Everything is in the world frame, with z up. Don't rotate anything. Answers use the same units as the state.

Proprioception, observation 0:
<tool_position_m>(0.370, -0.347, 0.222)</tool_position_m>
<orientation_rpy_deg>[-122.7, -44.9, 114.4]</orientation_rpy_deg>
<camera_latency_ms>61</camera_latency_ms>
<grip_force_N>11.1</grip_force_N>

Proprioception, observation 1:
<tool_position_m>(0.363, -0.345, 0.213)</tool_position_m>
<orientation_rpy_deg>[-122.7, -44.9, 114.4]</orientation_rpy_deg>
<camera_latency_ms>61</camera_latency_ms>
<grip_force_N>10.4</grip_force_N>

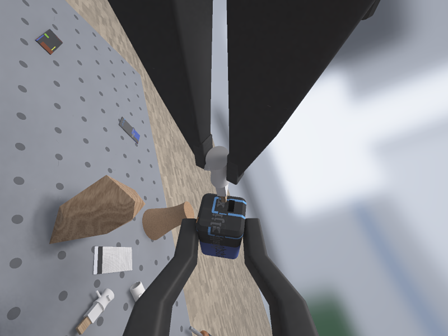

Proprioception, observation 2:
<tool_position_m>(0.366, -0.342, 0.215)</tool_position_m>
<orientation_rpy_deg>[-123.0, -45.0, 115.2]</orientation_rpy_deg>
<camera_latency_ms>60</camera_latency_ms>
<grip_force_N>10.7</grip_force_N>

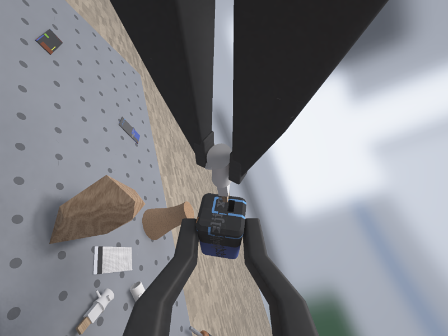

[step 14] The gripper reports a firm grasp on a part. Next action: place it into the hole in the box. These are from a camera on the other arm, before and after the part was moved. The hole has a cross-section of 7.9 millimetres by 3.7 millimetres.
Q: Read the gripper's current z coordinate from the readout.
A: 0.215 m
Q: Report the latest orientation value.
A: [-123.0, -45.0, 115.2]
